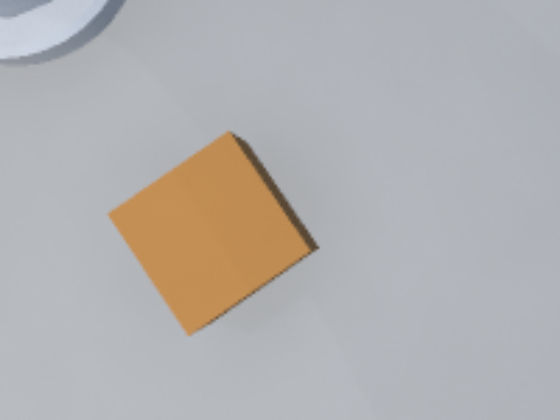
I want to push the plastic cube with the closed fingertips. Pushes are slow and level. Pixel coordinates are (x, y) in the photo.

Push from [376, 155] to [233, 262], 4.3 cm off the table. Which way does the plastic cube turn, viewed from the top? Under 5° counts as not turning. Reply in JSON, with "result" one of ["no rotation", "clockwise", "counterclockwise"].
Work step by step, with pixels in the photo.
In the photo, it goes mostly left.
The center of mass is at [220, 231]. Projected to the push's height, it's at [211, 232].
The push's line passes below the center of mass.
Pushing left, below the center of mass, turns it clockwise.
Answer: {"result": "clockwise"}
